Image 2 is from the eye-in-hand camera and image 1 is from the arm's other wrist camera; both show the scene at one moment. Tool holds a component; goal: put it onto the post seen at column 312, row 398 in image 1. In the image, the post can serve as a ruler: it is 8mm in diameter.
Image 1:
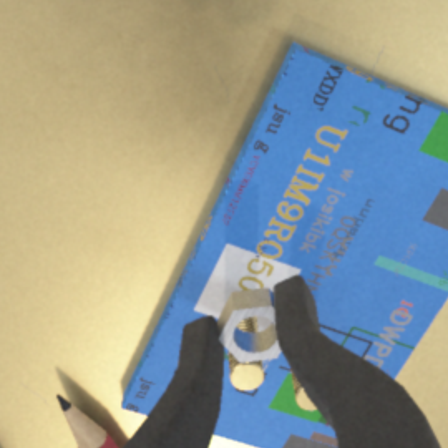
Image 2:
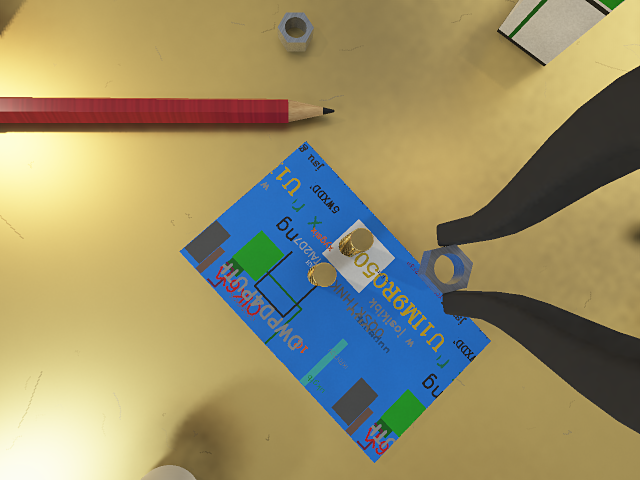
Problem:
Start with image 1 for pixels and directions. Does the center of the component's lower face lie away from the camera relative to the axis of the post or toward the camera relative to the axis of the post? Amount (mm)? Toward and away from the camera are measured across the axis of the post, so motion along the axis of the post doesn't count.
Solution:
33 mm toward
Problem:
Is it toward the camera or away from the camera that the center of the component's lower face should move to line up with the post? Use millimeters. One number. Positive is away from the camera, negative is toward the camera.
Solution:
33
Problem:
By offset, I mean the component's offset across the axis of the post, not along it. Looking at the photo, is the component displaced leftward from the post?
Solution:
Yes
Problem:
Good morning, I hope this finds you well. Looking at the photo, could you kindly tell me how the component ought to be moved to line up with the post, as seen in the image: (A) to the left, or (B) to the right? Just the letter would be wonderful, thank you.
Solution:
B
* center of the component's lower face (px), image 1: (253, 314)
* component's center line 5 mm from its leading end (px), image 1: (255, 329)
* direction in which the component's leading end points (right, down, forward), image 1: [-0.07, -0.49, 0.87]
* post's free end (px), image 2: (324, 274)
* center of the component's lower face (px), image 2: (440, 269)
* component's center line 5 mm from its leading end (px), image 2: (446, 268)
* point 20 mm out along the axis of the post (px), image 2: (332, 273)
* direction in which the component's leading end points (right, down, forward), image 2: [-0.09, 0.09, 0.99]
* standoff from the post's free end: 10 mm
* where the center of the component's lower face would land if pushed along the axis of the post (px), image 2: (428, 270)
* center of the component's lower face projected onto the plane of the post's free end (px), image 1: (250, 288)
